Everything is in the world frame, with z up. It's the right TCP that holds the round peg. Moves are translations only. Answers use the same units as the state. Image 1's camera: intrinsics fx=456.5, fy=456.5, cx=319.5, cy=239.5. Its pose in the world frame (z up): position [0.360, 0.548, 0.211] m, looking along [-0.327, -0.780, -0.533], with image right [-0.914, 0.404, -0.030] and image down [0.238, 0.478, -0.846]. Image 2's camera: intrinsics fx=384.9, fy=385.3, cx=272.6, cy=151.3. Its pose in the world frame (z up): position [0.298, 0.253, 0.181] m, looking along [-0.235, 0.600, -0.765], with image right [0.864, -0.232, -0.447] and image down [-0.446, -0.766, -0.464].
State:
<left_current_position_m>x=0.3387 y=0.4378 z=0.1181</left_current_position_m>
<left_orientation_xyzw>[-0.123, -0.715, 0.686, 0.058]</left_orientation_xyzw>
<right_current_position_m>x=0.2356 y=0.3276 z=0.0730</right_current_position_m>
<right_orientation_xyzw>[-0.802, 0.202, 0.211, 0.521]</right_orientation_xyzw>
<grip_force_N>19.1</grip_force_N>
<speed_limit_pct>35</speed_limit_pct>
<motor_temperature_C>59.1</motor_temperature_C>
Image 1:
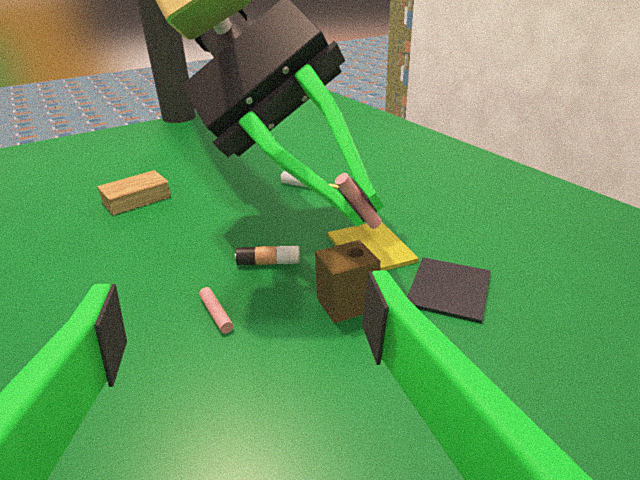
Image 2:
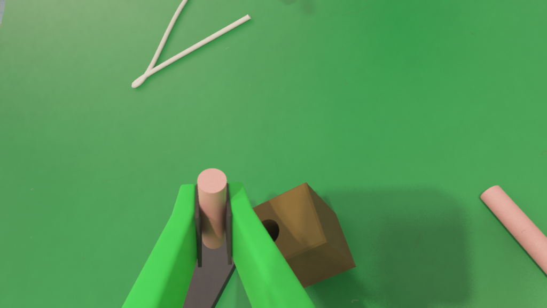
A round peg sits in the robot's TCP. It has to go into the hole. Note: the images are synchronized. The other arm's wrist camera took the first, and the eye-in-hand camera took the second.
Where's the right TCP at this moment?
x=0.2356 y=0.3276 z=0.0730

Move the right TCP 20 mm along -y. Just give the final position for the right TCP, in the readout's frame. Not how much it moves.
x=0.2356 y=0.3076 z=0.0730

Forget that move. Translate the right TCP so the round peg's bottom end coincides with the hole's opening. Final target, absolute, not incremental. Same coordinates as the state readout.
x=0.2512 y=0.3292 z=0.0555
